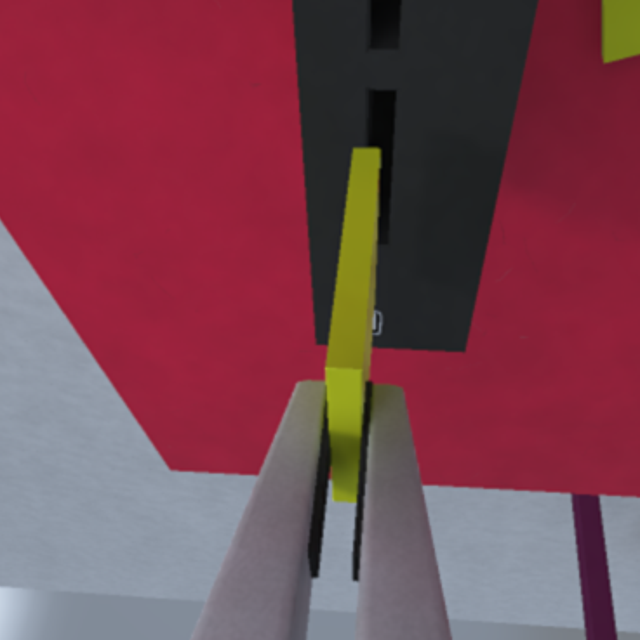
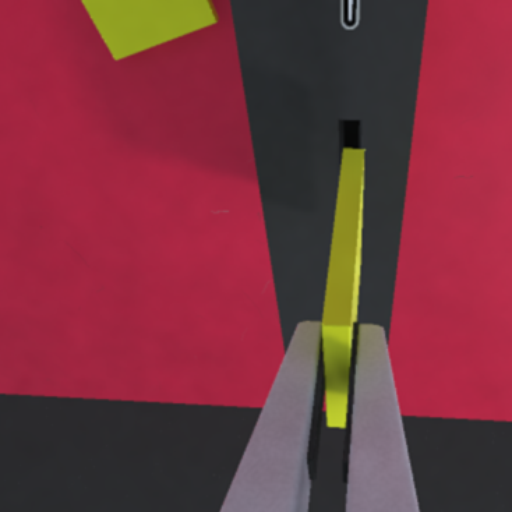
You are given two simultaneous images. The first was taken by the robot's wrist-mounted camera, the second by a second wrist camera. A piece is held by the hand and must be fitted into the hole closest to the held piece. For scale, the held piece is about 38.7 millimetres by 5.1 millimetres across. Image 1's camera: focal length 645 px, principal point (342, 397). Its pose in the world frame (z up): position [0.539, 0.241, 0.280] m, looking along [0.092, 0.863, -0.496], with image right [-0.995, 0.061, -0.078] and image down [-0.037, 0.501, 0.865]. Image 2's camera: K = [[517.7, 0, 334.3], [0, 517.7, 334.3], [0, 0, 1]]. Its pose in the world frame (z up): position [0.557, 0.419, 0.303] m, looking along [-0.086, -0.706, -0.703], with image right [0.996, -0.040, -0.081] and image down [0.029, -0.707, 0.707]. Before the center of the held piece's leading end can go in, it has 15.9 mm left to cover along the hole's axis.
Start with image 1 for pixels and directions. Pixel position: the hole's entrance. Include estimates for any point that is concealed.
(379, 177)

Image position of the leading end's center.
(365, 230)

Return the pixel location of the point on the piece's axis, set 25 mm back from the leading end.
(357, 313)

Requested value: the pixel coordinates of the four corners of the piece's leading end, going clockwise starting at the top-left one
(353, 147), (380, 148), (374, 297), (353, 296)

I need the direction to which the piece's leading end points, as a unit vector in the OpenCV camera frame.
[0.08, -0.79, 0.60]

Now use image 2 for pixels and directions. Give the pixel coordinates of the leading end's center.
(352, 212)

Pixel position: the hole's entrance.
(348, 183)

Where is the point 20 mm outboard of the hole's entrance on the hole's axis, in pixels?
(343, 228)

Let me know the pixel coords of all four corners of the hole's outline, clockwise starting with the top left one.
(338, 120), (359, 121), (356, 234), (339, 233)

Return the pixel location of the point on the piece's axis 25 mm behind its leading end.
(346, 278)

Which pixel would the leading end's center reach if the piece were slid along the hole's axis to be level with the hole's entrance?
(356, 176)

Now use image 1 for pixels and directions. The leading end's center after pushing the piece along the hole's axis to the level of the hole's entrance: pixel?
(369, 186)

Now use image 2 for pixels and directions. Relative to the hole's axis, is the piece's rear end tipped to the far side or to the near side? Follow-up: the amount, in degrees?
0 degrees

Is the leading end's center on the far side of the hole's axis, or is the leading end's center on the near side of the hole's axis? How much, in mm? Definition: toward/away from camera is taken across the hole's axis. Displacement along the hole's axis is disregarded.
3 mm to the near side

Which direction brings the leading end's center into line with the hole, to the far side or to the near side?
far side
